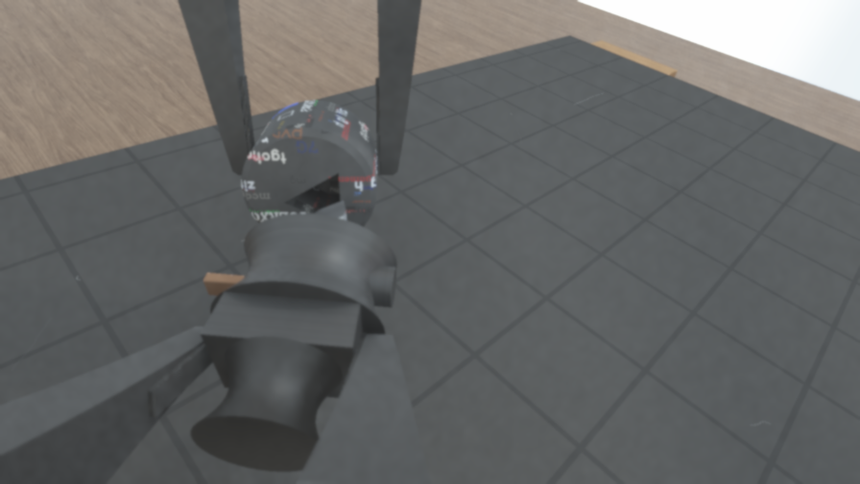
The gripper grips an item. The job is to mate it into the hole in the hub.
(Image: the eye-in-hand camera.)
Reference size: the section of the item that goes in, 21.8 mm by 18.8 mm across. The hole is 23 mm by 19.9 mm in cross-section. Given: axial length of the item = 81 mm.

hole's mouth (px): (321, 202)
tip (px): (336, 211)
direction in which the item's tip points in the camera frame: [0.07, -0.68, 0.73]
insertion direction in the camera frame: [-0.08, -0.53, 0.85]
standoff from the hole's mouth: 11.8 mm
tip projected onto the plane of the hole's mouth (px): (339, 195)
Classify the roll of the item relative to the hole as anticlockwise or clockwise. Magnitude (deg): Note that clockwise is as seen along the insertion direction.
clockwise, 1°
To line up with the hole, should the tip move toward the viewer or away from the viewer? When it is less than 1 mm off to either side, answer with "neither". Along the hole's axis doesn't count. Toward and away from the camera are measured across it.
away
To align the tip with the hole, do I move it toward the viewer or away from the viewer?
away
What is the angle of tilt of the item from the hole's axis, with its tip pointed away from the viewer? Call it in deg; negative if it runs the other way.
-13
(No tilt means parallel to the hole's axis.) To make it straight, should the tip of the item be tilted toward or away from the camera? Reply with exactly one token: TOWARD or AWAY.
AWAY
